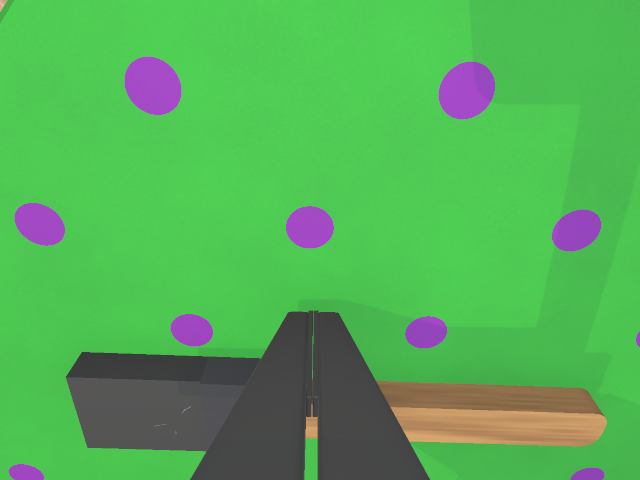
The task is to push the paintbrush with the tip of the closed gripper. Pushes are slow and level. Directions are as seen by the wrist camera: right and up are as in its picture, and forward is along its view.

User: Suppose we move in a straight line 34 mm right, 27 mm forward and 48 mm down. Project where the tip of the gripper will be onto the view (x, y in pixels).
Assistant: [403, 431]

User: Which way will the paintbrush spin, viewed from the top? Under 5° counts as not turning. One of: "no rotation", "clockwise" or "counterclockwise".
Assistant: clockwise

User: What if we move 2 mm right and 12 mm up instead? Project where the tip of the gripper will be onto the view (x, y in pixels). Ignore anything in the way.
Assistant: [318, 282]
